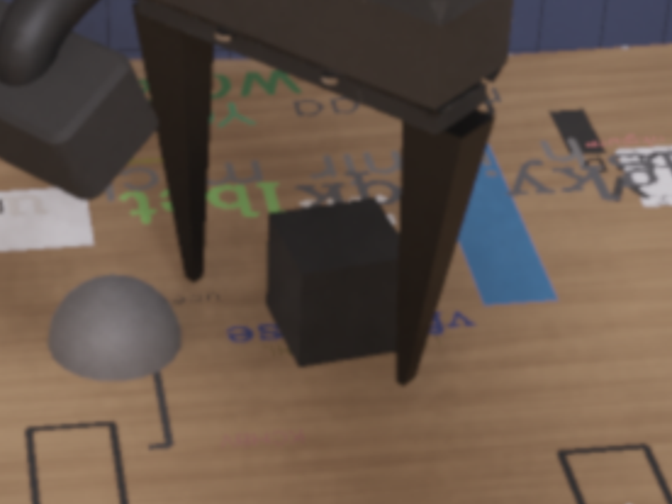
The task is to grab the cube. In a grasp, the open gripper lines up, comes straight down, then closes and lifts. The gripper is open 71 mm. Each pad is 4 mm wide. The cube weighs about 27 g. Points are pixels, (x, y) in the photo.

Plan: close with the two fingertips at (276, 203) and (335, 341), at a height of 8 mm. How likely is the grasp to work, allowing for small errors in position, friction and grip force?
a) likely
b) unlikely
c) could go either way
c
